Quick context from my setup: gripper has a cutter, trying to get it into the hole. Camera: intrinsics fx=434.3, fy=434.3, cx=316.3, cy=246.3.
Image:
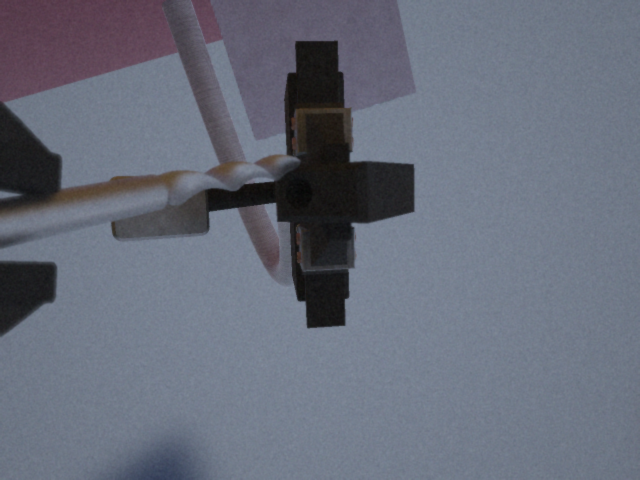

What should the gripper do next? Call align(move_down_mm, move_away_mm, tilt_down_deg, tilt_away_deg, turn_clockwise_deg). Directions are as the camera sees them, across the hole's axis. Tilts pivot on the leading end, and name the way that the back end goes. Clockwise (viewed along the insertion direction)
align(9.1, -2.3, -7, -2, 0)
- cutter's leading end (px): (290, 164)
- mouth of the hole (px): (298, 193)
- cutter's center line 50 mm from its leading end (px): (168, 189)
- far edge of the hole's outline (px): (285, 193)
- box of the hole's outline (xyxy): [285, 177, 312, 208]
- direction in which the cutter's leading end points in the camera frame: [0.51, -0.27, 0.82]
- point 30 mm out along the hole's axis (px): (238, 197)
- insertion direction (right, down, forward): [0.49, -0.14, 0.86]
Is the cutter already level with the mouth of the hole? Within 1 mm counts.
yes
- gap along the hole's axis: 0.5 mm
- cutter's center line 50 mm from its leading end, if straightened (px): (168, 160)
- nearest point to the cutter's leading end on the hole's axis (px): (297, 193)
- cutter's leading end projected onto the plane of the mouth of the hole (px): (291, 164)
